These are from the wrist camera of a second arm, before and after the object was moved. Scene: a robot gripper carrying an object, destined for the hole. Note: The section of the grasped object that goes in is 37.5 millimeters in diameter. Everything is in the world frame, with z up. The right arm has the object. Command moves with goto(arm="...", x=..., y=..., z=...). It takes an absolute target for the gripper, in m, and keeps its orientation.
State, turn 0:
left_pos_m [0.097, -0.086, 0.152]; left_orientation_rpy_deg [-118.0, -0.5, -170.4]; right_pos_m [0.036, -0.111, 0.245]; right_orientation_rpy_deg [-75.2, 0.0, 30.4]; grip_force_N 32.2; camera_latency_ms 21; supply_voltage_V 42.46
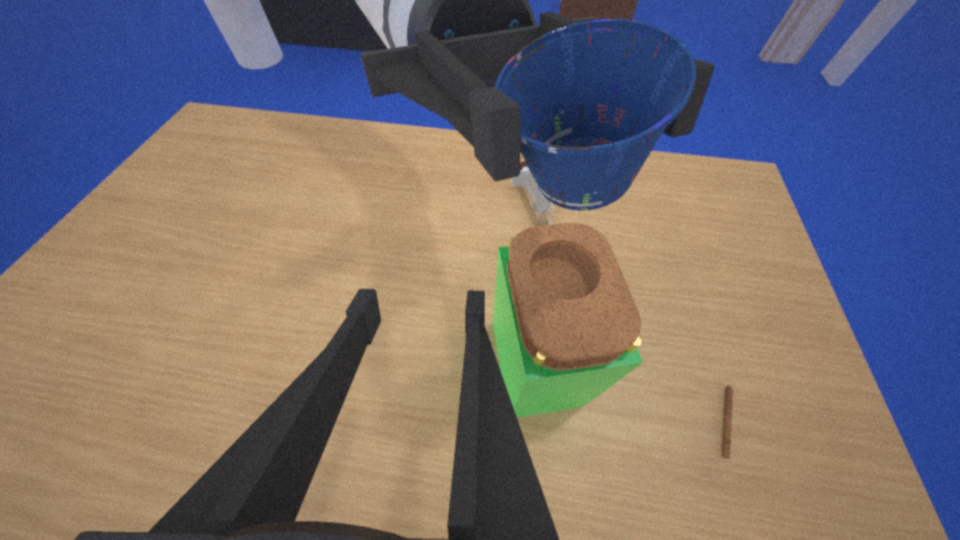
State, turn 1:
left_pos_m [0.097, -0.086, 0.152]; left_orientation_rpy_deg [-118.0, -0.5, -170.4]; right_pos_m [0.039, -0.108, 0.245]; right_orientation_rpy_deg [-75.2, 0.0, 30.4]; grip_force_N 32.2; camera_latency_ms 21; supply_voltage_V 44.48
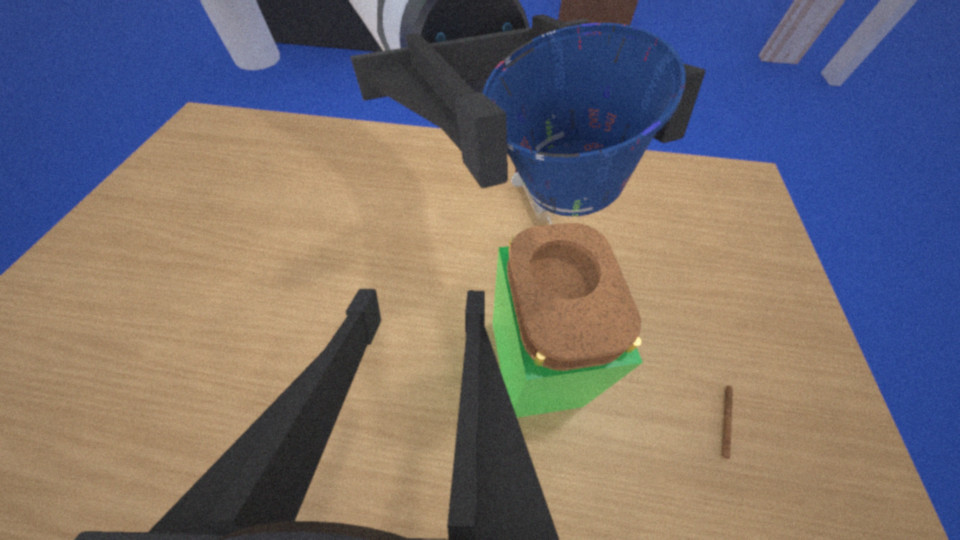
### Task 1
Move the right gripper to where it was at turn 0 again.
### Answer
goto(arm="right", x=0.036, y=-0.111, z=0.245)
